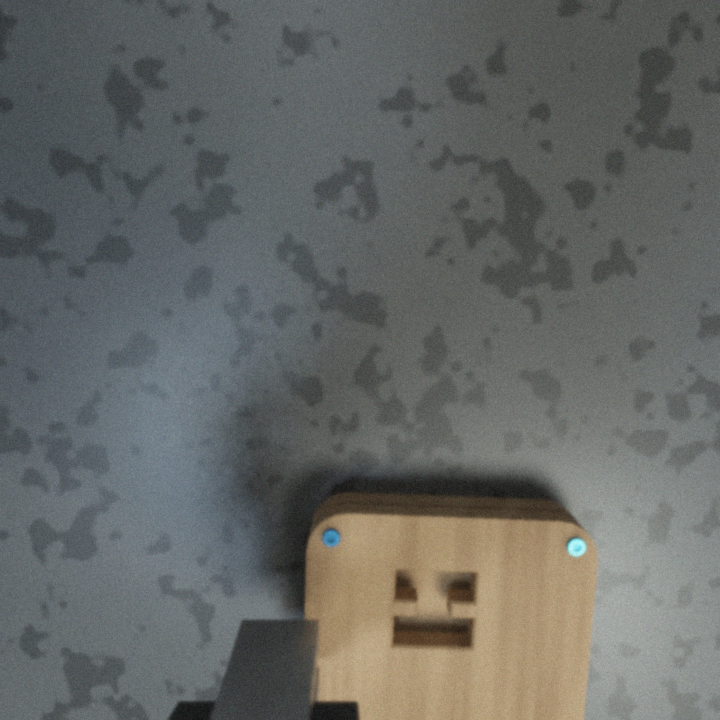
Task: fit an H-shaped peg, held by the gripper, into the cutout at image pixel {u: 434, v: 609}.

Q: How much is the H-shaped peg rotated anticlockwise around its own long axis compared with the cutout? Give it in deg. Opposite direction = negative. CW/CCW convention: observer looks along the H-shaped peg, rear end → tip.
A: 2
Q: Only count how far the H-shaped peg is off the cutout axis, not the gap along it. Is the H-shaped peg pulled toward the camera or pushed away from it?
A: pushed
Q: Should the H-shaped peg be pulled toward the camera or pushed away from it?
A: pulled
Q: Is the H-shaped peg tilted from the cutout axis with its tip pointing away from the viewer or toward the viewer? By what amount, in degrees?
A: 1° toward
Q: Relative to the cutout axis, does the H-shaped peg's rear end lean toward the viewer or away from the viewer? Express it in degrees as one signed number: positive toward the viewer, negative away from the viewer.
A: -1
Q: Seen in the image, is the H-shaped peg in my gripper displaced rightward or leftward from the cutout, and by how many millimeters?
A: Leftward, 34.2 mm
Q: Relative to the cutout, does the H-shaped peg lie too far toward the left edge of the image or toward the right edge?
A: It lies too far toward the left edge.
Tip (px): (281, 654)
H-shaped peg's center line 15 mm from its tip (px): (272, 698)
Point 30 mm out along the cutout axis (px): (450, 689)
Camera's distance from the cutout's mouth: 17.1 cm
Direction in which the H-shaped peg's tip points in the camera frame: [0.00, -0.16, 0.99]
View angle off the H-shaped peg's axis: 32°
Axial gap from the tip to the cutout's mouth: 9.4 mm
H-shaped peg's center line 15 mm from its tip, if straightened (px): (272, 697)
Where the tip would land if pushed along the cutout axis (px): (285, 632)
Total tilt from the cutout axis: 1°
